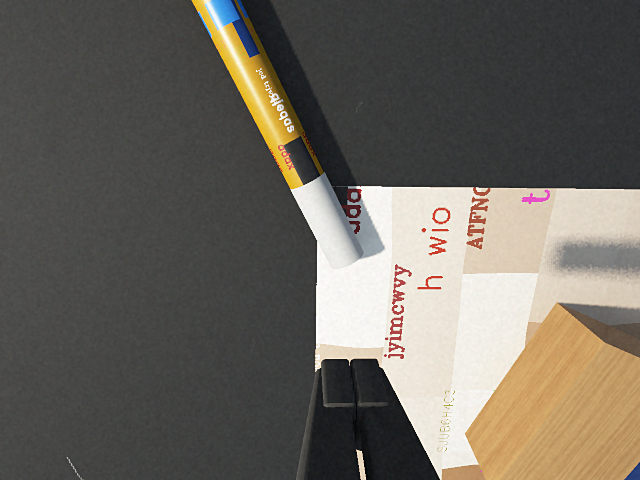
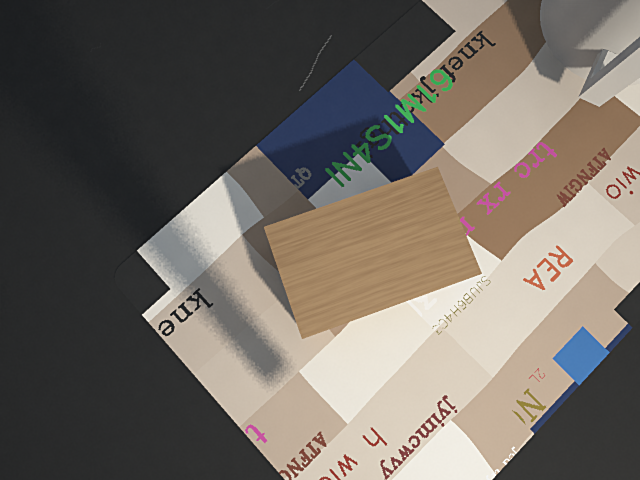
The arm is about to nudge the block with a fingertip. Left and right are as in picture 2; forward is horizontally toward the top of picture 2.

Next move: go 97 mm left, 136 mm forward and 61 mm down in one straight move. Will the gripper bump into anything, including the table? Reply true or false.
false
